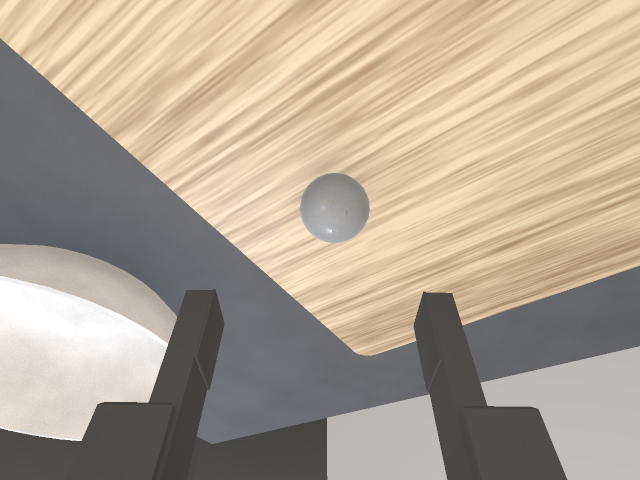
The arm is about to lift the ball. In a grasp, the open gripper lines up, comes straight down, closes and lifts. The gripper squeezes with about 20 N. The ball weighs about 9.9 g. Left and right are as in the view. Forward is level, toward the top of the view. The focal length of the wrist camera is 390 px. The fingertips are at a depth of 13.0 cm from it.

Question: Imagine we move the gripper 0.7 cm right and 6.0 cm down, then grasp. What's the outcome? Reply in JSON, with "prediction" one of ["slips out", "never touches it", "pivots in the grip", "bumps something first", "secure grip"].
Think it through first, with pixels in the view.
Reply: Open fingertips: (261, 199) and (408, 201)
Their height above the table: 1.5 cm
Way in: clear.
The fingers overlap it by 1.6 cm from their tips.
Width at the pads: 3.1 cm
Once gripped, the pads press on it head-on.
Weight: about 9.9 g
Center of mass: (334, 208), 0.4 cm horizontally from the middle of where it's gripped
The pads can hold that.
Answer: {"prediction": "secure grip"}

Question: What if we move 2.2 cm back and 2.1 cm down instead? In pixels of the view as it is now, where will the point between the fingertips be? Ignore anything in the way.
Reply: (319, 300)

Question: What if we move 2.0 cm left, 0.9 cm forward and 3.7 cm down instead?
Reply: (267, 217)

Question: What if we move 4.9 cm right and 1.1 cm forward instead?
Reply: (476, 287)

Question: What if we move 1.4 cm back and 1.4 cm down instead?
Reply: (319, 300)

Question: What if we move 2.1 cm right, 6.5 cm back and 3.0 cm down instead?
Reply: (361, 341)

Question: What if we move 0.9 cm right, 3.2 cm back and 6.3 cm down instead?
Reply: (338, 247)

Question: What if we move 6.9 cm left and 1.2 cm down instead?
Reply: (127, 280)
